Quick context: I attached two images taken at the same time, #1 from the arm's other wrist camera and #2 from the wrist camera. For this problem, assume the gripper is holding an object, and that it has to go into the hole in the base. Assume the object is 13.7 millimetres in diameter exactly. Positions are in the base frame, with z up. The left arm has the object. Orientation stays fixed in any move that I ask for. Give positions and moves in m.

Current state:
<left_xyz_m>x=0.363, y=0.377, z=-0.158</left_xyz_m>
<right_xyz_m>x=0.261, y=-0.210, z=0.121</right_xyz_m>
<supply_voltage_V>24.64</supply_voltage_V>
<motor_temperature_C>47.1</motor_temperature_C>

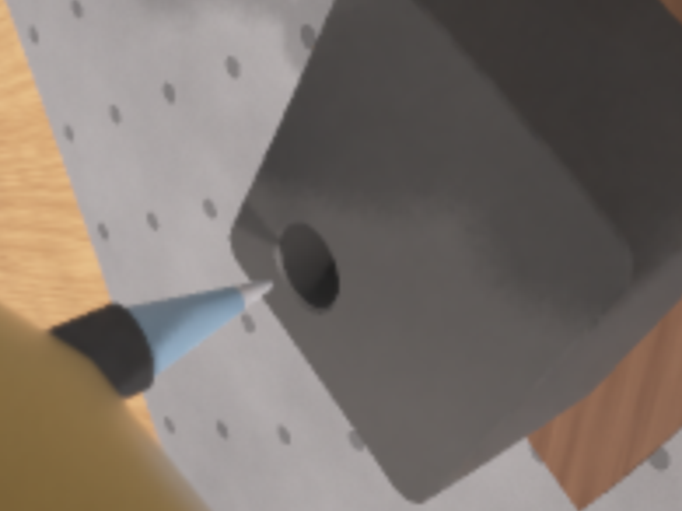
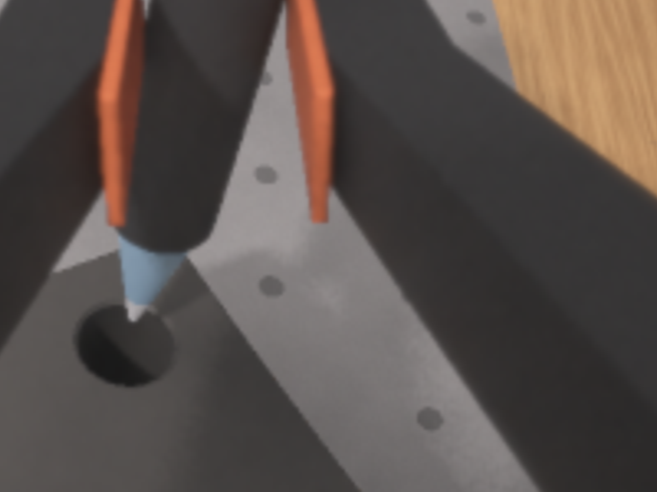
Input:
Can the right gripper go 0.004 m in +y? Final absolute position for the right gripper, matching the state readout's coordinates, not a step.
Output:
x=0.261, y=-0.206, z=0.121
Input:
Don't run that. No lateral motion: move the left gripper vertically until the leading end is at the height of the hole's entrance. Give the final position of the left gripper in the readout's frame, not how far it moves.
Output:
x=0.363, y=0.377, z=-0.165
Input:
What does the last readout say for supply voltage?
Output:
24.64 V
